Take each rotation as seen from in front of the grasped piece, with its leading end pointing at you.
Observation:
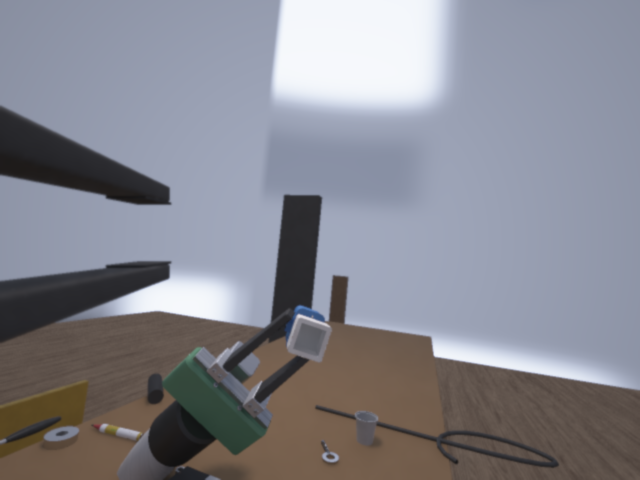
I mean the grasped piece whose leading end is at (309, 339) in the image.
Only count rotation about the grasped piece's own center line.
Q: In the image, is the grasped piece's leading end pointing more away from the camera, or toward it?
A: toward

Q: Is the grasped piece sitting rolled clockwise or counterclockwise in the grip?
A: counterclockwise
